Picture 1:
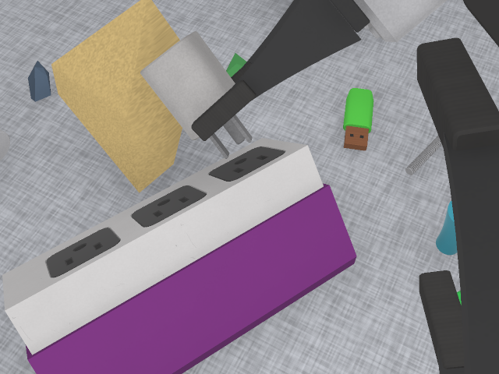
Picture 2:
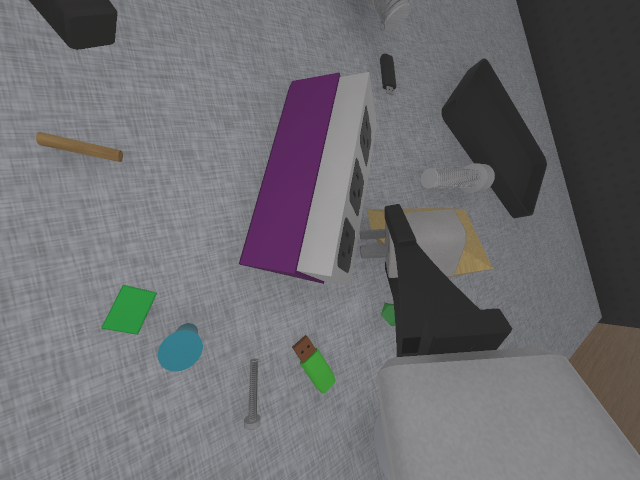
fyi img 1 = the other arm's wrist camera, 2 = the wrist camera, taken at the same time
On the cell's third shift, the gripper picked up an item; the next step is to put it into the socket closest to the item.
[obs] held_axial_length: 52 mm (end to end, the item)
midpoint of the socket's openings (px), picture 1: (245, 162)
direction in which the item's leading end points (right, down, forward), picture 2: [-0.98, 0.06, 0.19]

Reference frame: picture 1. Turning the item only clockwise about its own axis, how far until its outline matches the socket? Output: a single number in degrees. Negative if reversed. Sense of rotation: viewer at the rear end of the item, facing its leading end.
-30
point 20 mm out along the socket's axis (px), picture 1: (228, 122)
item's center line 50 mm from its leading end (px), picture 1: (171, 53)
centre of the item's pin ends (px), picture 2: (360, 248)

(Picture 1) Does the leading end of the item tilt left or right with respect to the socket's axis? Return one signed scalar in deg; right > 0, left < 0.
+14

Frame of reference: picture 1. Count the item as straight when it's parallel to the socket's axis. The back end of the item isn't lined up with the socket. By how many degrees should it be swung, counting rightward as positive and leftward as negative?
+14°
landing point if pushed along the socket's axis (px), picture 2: (346, 246)
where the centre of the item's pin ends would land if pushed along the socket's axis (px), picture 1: (247, 162)

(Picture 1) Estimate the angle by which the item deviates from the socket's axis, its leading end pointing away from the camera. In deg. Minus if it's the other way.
-3

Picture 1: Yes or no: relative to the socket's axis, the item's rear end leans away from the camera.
yes

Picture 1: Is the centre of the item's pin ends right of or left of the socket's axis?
right
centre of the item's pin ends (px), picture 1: (240, 145)
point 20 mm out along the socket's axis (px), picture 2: (379, 250)
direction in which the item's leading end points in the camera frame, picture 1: [0.59, 0.77, 0.23]
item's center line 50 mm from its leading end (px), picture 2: (449, 243)
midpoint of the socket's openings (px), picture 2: (347, 246)
